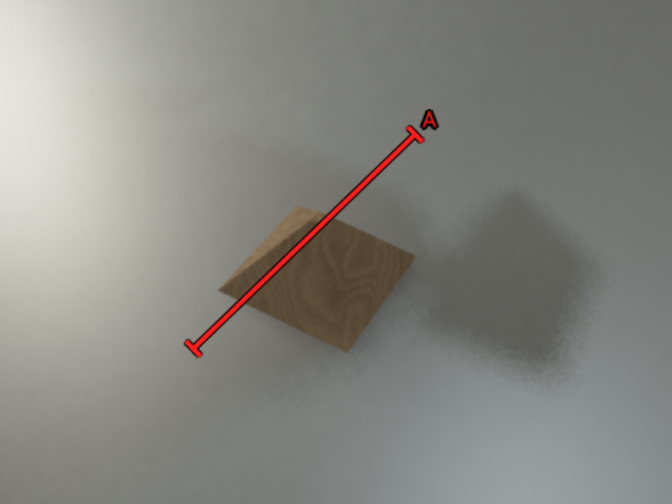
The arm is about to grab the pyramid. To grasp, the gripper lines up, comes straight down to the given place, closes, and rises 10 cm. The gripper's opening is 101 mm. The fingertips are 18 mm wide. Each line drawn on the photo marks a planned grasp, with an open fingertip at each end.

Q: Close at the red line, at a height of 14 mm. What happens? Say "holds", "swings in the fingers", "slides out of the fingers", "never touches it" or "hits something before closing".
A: slides out of the fingers
